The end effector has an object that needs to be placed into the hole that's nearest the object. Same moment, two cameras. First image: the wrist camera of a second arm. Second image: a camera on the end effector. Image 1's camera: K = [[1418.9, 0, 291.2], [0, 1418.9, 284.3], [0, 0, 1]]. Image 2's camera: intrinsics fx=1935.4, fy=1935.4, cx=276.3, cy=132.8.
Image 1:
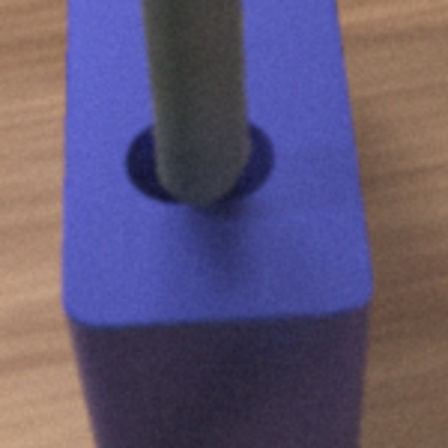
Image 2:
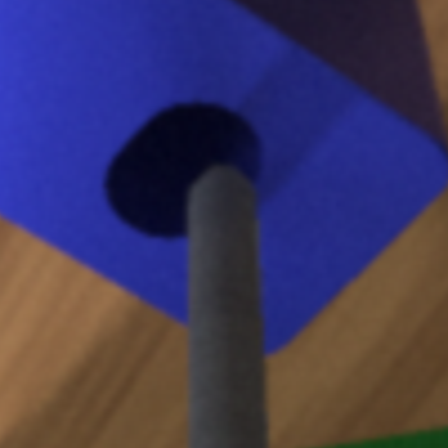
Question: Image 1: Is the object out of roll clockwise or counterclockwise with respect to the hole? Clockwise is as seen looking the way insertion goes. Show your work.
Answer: Across its leading end, its midline runs from [183, 202] to [228, 173]
Matched to the hole, that would run from [177, 189] to [234, 186]
So it's rolled about 37° counterclockwise
Answer: counterclockwise
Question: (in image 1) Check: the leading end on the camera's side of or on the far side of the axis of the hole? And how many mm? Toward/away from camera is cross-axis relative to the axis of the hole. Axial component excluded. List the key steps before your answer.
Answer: Image 1: leading end at [206, 188], hole at [200, 158]
Image 2: leading end at [222, 192], hole at [183, 171]
Let g be the gap along the axis, d the offset away from image 1's camera, and s the offset to the right in image 1
s ≈ 0.4 mm
In image 1 it looks -3.1 mm out along the axis: 0.65 g + 0.76 d = -3.1
In image 2 it looks 1.9 mm out along the axis: 0.57 g - 0.49 d - 0.66 s = 1.9
Solving: g = 0.2 mm, d = -4.2 mm
Answer: camera's side, 4.2 mm
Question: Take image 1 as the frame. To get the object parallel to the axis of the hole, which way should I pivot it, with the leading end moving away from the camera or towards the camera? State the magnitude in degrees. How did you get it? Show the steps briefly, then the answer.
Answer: If it were straight, the object would be seen about 39° from end-on
It's seen about 40° from end-on
Its back end leans 40 - 39 = 1° away from the camera, so its leading end points towards the camera
Answer: away, 1 deg
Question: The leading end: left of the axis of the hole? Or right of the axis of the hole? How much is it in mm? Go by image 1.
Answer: right, 0.4 mm
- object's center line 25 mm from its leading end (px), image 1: [193, 13]
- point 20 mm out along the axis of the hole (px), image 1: [189, 24]
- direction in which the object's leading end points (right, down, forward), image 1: [0.00, 0.59, 0.81]
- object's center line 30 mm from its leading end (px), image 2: [226, 402]
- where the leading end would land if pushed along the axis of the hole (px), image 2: [222, 191]
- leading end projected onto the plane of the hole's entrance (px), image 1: [206, 189]
